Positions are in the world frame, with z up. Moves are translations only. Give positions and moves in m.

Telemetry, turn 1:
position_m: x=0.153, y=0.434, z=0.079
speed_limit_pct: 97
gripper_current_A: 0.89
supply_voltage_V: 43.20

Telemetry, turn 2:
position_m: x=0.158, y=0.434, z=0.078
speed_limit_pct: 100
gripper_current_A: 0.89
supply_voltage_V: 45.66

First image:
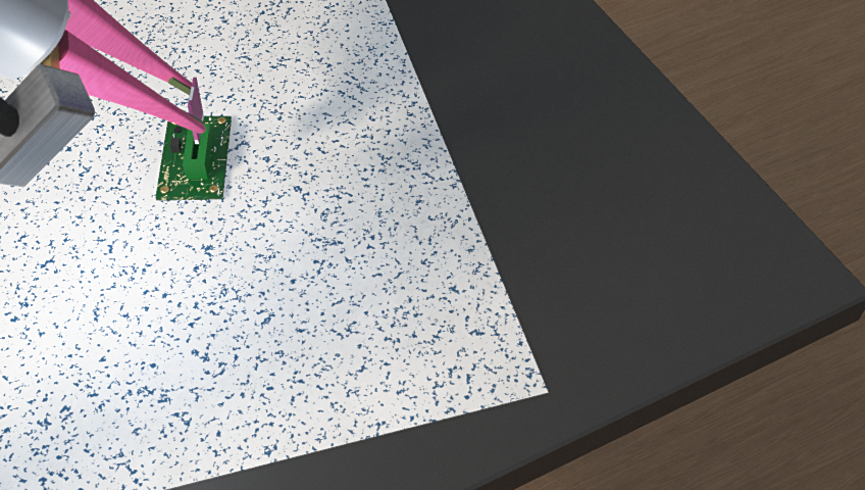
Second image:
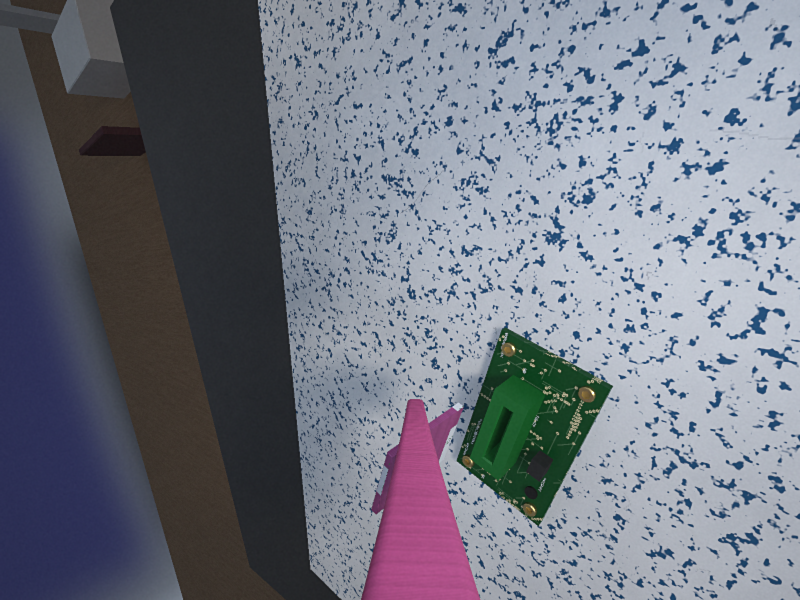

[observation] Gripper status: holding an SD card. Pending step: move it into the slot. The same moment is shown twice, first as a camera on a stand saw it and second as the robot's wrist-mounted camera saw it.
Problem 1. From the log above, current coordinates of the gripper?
x=0.158, y=0.434, z=0.078

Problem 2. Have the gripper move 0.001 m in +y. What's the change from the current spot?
x=0.000, y=0.001, z=0.000
